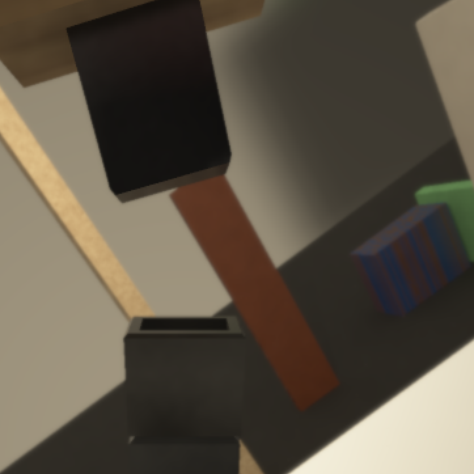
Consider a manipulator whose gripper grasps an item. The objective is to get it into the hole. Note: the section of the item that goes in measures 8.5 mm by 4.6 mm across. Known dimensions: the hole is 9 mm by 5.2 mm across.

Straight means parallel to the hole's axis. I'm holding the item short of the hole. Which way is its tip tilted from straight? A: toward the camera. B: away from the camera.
A
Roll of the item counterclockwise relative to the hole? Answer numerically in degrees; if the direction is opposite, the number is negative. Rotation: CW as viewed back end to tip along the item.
1
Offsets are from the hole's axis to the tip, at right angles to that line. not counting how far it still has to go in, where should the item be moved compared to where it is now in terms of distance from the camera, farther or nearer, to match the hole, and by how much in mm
farther, 13.8 mm
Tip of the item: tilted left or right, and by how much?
Right by 14°
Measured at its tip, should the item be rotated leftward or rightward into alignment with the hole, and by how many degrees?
Leftward, 14°
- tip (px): (172, 184)
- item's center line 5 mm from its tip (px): (154, 106)
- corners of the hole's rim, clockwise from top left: (142, 318), (226, 318), (230, 330), (139, 330)
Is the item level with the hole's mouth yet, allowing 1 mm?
no
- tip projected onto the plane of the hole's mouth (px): (174, 364)
